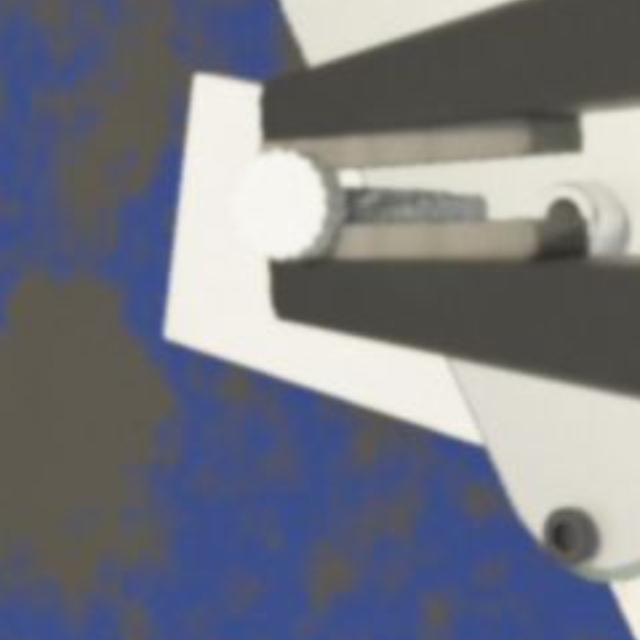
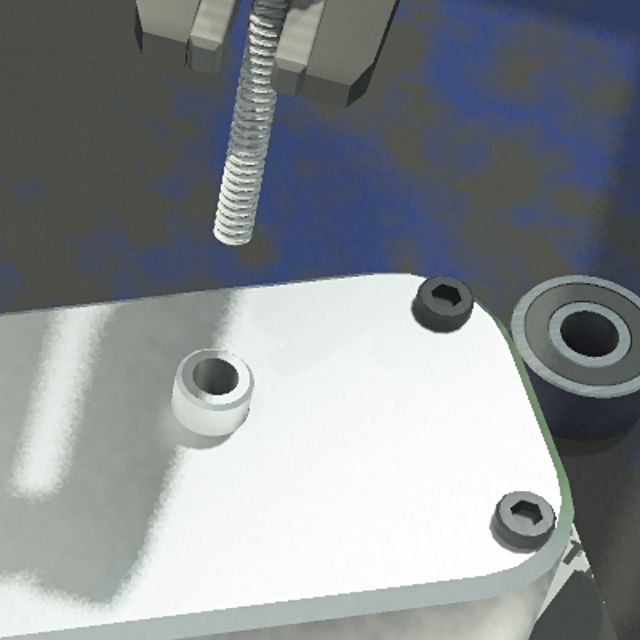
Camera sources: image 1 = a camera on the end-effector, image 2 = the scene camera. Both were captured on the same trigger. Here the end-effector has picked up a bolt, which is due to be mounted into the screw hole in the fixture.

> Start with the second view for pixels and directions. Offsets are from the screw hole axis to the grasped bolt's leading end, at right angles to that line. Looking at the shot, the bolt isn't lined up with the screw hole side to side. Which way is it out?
Left

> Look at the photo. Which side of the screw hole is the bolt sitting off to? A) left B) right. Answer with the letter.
A

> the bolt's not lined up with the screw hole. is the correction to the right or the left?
to the right

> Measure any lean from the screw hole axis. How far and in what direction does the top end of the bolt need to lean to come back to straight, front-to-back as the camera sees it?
11° toward the camera

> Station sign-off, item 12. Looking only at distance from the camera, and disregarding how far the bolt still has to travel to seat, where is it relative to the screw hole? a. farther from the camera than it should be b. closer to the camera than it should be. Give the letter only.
a

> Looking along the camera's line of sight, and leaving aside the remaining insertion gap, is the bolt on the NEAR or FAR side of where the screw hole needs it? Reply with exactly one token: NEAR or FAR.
FAR
